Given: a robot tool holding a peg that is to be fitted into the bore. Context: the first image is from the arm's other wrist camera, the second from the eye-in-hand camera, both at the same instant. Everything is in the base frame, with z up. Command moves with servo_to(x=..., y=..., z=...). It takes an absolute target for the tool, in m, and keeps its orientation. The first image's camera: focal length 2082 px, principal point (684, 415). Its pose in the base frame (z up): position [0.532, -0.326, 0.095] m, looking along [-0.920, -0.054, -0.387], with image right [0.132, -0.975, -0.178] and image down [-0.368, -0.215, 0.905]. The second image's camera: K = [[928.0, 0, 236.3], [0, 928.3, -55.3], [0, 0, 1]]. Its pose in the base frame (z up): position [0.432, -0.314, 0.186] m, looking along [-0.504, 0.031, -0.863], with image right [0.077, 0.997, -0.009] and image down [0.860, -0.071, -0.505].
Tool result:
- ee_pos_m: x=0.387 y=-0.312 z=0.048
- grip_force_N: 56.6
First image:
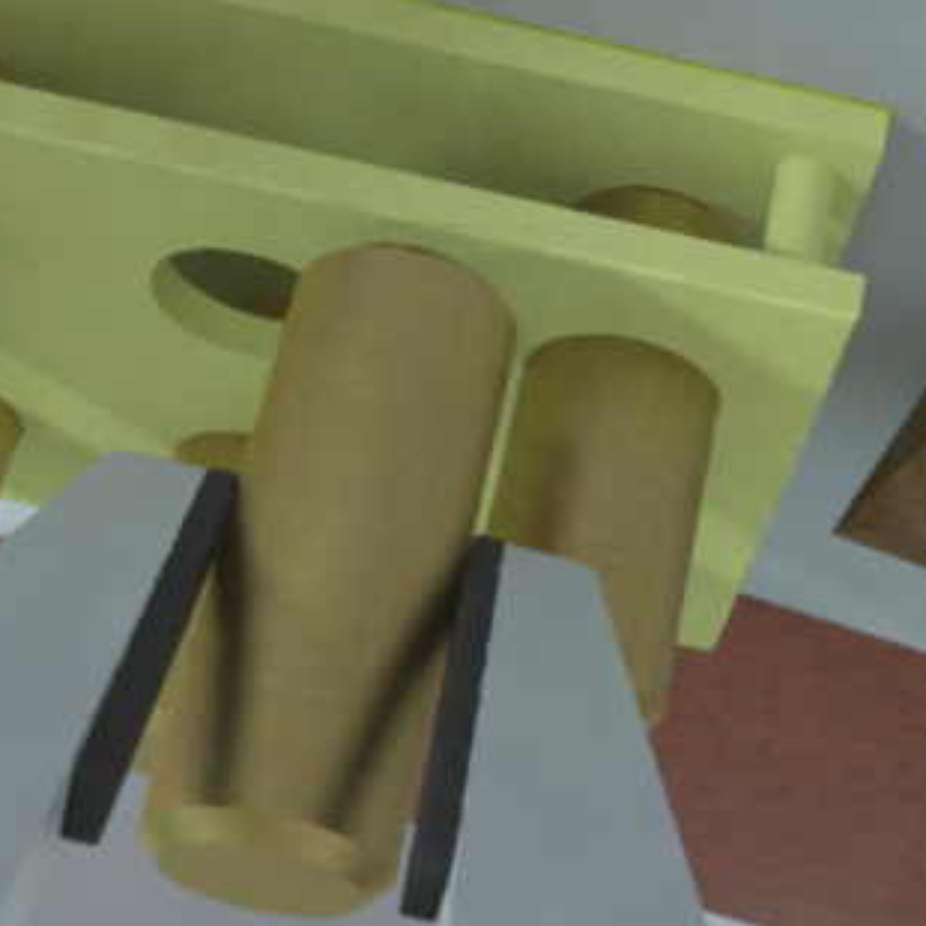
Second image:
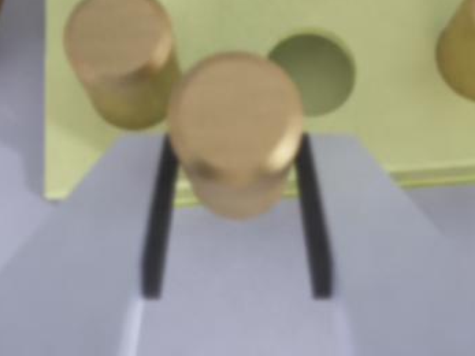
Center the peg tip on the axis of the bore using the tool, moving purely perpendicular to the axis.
servo_to(x=0.369, y=-0.297, z=0.050)
